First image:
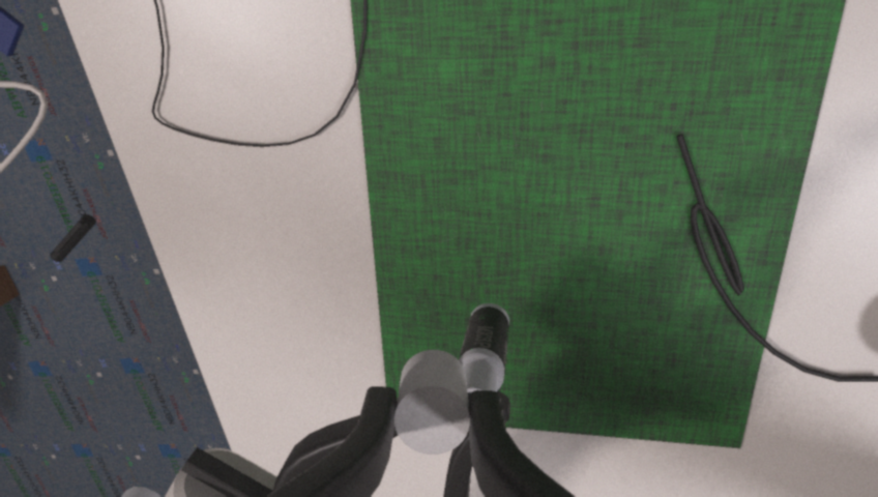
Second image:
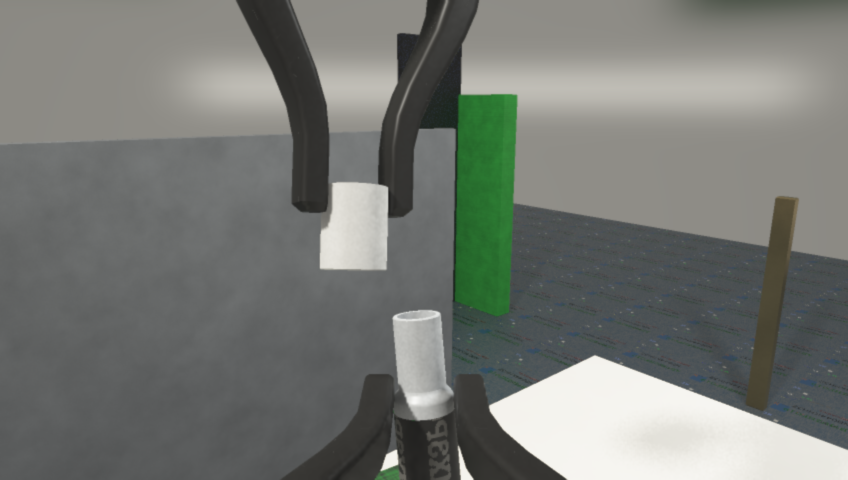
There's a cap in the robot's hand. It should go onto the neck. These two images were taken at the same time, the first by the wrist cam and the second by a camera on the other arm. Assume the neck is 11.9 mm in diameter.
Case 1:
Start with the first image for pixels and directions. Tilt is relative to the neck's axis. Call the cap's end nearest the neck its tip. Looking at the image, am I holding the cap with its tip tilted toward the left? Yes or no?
Yes

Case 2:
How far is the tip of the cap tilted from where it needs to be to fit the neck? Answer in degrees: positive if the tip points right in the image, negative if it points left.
-7°

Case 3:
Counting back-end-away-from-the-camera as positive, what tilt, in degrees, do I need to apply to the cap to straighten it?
4 degrees

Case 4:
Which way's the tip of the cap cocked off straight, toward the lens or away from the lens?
Away

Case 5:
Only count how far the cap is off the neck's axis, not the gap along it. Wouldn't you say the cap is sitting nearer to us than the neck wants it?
Yes

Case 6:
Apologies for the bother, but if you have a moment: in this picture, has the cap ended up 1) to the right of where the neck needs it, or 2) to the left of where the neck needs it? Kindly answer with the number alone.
2

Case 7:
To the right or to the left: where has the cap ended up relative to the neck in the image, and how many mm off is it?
To the left, 12 mm

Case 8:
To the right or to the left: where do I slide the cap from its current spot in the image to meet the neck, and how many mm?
To the right, 12 mm
